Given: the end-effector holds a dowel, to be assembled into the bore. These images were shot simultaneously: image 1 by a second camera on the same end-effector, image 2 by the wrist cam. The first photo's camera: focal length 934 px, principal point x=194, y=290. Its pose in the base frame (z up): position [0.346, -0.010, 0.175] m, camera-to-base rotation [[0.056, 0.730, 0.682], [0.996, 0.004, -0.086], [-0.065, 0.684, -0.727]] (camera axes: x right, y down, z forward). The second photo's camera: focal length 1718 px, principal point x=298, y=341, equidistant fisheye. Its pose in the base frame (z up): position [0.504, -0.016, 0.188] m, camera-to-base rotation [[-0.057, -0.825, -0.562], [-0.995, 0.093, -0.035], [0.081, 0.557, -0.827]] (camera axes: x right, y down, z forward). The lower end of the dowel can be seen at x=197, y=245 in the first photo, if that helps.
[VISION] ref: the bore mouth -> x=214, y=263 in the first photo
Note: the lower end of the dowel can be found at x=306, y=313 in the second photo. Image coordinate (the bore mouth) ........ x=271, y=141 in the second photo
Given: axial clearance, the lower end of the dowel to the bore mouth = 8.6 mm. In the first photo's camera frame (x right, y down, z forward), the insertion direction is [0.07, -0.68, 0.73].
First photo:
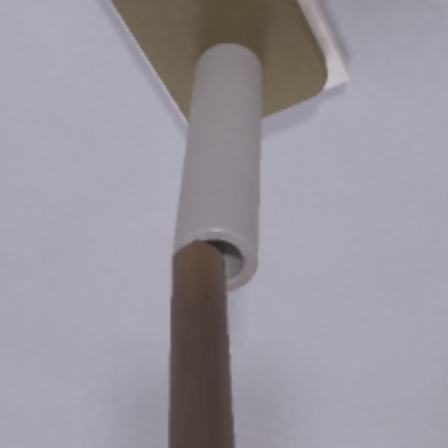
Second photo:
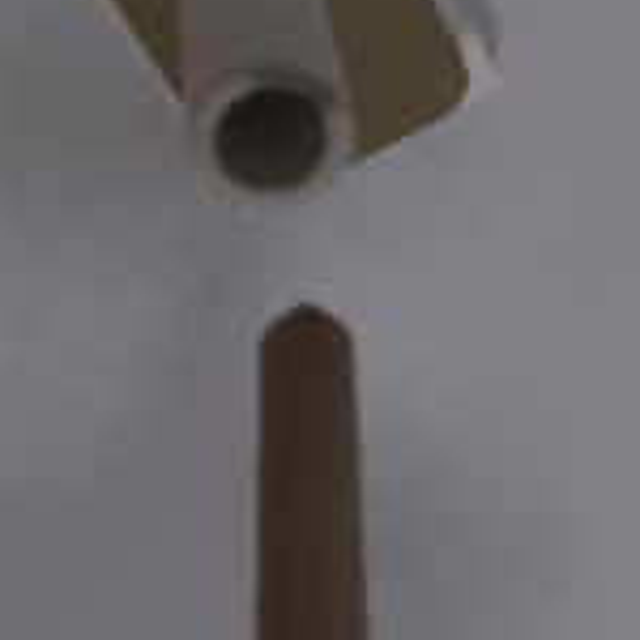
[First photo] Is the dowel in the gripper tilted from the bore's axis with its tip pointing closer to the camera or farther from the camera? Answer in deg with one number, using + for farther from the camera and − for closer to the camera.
5

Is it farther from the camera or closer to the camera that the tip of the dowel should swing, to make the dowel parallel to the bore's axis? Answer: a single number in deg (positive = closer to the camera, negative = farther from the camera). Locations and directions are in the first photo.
5
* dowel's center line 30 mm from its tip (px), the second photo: x=311, y=596
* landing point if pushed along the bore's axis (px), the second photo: x=297, y=256
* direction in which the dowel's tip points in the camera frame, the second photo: [-0.01, -0.62, 0.78]
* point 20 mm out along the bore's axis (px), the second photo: x=290, y=273

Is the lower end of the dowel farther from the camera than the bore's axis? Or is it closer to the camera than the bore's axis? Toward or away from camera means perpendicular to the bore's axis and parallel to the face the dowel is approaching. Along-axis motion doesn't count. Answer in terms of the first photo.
closer
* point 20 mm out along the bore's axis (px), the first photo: x=207, y=358
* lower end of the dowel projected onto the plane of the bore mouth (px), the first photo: x=201, y=207
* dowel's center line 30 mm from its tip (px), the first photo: x=200, y=399

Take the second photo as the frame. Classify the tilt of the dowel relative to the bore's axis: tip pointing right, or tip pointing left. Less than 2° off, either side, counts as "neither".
right

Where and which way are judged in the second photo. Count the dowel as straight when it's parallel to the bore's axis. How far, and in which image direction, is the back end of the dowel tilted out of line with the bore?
5° to the left
